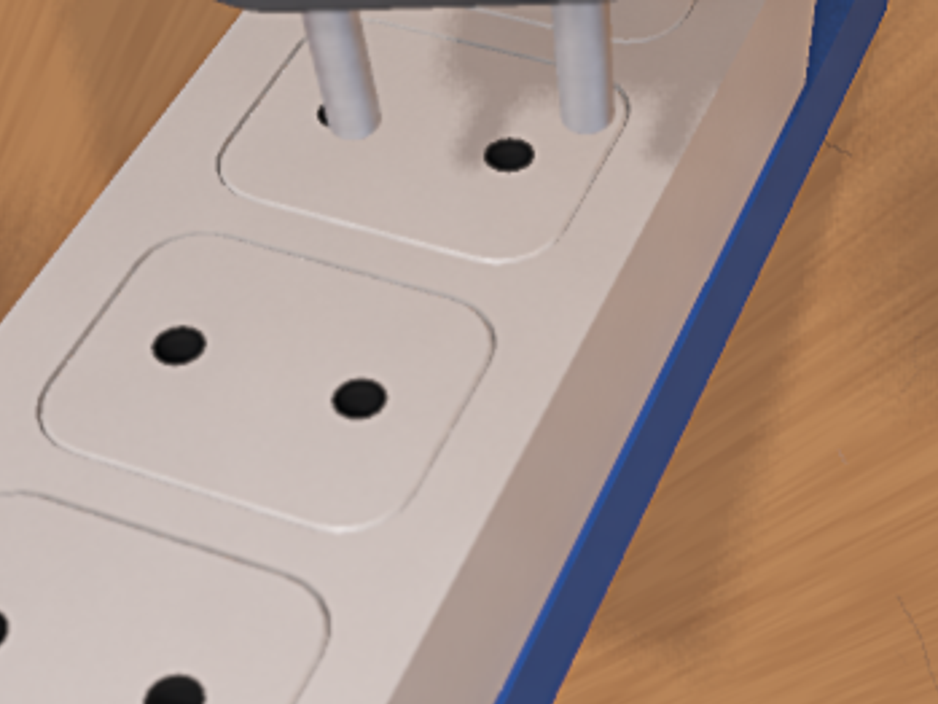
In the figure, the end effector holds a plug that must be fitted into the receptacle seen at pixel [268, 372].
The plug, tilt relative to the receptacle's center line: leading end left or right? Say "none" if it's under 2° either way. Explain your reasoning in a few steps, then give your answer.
Leading end at (471, 122)
10 mm back along its center line: (455, 15)
If it were straight, that would be at (462, 9)
The difference has a component of 8.0 px left
At about 13.18 px/mm, that's 8.0 / 13.18 = 0.6 mm
Its rear end leans asin(0.6 / 10) = 3° that way, so its leading end points right
So: right
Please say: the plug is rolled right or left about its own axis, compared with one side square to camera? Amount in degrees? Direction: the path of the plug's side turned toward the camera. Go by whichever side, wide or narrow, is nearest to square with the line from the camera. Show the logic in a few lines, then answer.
Across its leading end, its midline runs from (331, 125) to (613, 118)
Square to the camera, that would run from (330, 144) to (612, 100)
So it's rolled about 10° left
So: 10° left
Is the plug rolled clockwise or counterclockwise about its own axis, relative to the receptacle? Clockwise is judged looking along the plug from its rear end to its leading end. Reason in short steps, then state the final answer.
Across its leading end, its midline runs from (331, 125) to (613, 118)
Matched to the receptacle, that would run from (343, 92) to (604, 153)
So it's rolled about 19° counterclockwise
So: counterclockwise
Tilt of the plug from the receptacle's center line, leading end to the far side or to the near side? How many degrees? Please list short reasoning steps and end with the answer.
If it were straight, the plug would be seen about 52° from end-on
It's seen about 48° from end-on
Its rear end leans 52 - 48 = 4° to the near side, so its leading end points to the far side
So: 4° to the far side
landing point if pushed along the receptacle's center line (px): (489, 336)
